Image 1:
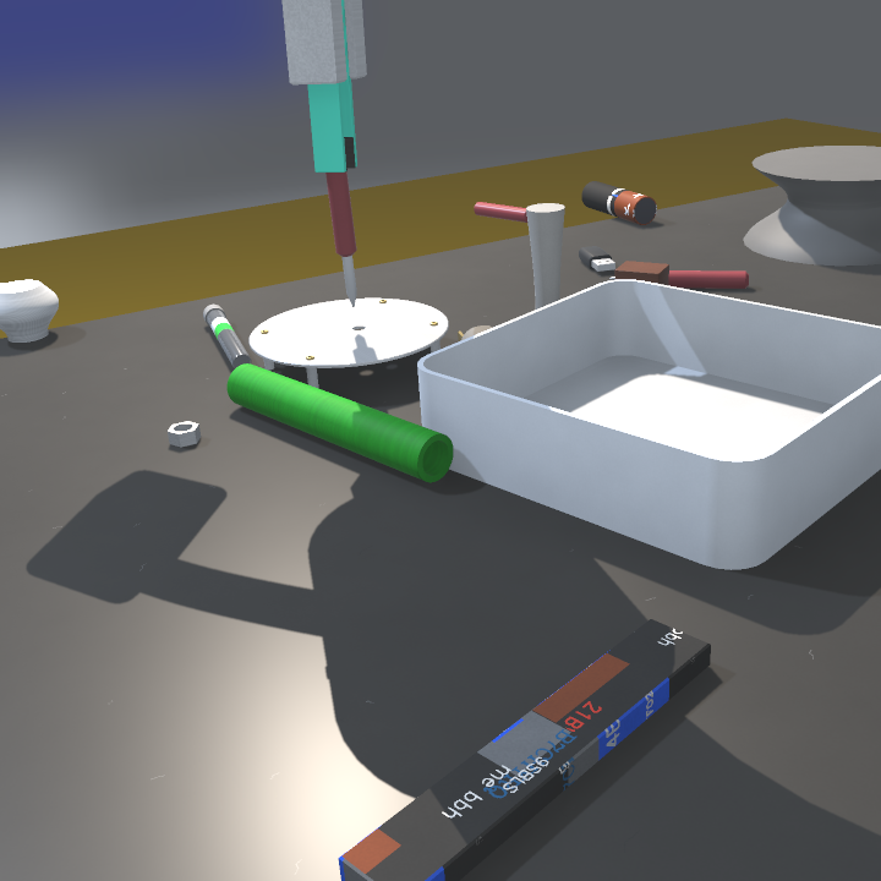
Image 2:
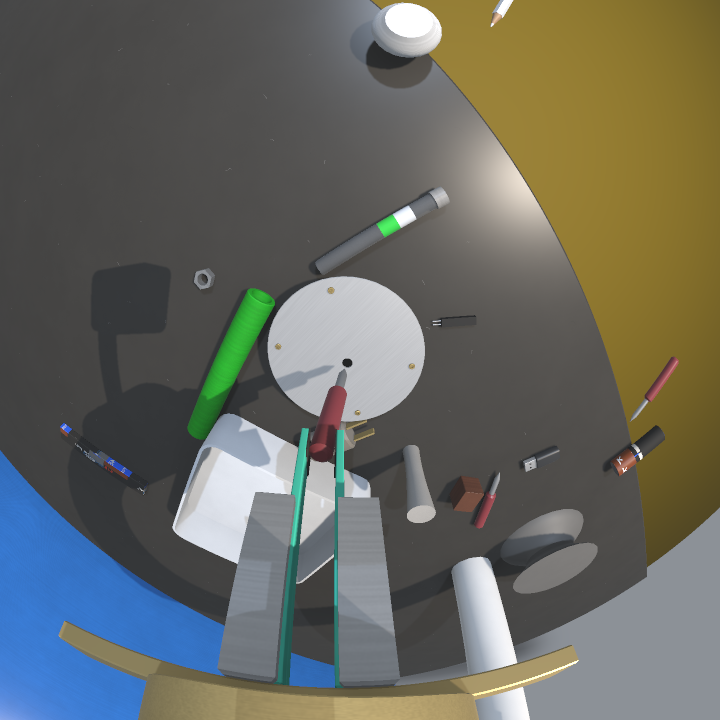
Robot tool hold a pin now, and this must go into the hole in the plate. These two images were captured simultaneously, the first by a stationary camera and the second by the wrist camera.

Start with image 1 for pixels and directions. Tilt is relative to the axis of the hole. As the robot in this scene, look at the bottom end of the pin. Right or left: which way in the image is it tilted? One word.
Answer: right
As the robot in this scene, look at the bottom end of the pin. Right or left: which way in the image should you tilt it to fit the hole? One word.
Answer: left
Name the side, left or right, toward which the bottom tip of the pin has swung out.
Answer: right
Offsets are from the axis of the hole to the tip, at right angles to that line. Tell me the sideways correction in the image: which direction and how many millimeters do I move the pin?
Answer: Right, 1.7 mm
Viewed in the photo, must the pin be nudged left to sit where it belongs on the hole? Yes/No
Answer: No
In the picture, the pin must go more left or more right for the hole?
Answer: More right
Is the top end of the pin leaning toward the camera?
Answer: Yes
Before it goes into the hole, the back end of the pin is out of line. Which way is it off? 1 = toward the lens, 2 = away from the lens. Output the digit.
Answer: 1
